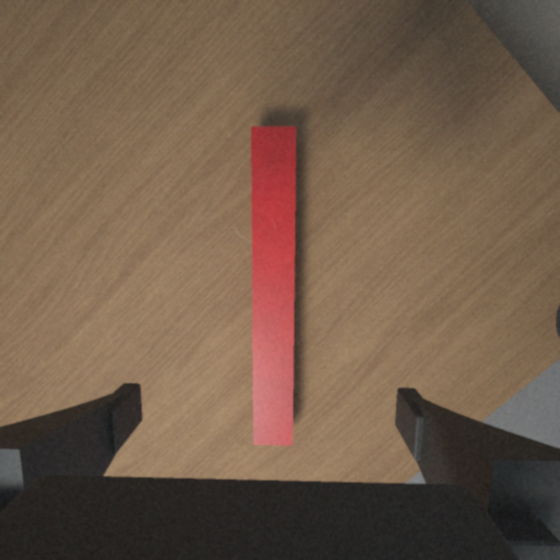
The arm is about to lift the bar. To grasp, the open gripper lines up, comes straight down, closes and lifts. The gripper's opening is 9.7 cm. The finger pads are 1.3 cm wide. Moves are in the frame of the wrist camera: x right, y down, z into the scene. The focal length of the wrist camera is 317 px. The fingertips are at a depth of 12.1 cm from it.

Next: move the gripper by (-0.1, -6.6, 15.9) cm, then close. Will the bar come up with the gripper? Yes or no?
Yes
